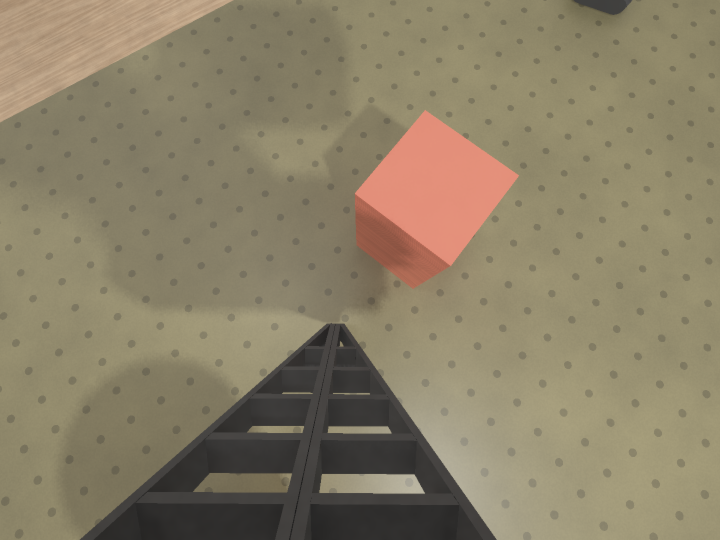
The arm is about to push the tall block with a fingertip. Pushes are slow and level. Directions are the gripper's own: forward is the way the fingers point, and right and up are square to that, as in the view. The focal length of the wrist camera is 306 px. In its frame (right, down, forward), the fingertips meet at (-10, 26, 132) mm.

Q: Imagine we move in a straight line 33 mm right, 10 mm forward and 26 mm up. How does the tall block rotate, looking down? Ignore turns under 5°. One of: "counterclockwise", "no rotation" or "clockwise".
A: counterclockwise

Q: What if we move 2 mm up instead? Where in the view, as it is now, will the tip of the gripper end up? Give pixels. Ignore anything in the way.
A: (335, 326)

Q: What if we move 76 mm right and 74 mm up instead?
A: (532, 151)
